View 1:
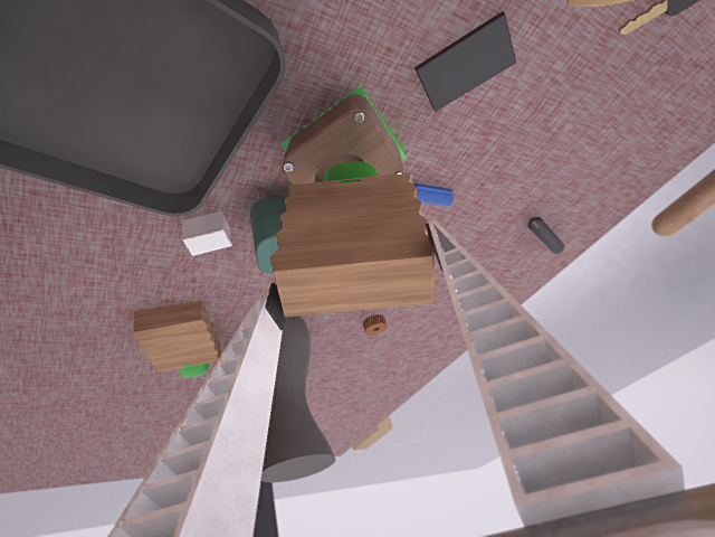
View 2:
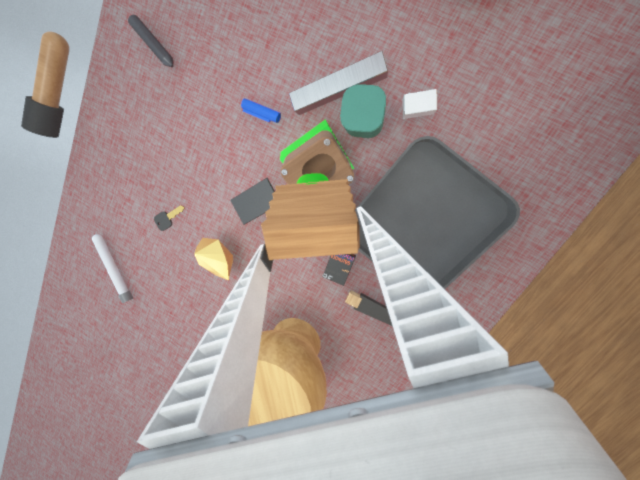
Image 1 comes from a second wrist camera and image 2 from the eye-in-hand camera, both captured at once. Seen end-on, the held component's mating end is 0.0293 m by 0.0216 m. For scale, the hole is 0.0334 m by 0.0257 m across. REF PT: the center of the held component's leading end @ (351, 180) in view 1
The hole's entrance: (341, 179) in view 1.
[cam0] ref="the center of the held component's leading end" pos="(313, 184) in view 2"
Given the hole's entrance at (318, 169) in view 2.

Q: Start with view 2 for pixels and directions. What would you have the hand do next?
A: Turn the held component 29 degrees counterclockwise, as seen from its rear end. Move the held component 5.4 mm right and 7.4 mm towards the camera. Then guide it straight in.
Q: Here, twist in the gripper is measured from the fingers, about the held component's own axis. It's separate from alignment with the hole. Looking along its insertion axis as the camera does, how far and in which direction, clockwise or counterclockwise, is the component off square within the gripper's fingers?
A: It's 18° clockwise off square in the fingers.
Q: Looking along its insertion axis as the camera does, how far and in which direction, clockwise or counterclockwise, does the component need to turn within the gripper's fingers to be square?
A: It needs to turn 18° counterclockwise in the fingers.
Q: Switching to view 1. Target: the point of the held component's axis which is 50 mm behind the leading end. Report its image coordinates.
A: (353, 225)
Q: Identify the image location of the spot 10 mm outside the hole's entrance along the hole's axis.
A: (341, 186)
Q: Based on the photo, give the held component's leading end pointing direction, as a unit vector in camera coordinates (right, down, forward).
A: [-0.02, -0.55, 0.84]
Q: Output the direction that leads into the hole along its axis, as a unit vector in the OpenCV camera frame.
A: [-0.02, -0.54, 0.84]
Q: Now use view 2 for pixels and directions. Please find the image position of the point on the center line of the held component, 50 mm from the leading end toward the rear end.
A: (312, 208)
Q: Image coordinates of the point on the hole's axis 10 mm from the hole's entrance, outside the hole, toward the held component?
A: (319, 173)
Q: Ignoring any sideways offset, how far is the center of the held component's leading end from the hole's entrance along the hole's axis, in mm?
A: 20.2 mm
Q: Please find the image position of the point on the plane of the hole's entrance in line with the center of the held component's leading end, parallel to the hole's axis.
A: (313, 177)
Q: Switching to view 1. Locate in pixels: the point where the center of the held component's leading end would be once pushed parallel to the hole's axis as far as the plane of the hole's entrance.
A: (351, 167)
